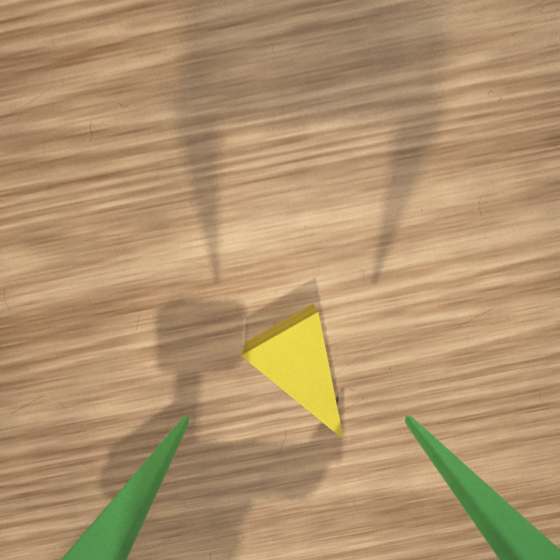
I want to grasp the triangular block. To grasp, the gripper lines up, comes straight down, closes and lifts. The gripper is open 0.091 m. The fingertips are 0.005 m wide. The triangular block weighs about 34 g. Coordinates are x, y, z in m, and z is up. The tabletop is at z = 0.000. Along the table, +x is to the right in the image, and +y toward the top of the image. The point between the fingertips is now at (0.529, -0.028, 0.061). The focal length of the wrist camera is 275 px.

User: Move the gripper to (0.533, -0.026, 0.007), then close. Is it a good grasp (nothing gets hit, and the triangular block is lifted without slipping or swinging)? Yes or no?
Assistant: Yes

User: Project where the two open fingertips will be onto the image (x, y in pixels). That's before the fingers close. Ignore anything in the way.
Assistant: (222, 360) and (371, 360)

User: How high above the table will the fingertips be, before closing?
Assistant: 0.007 m
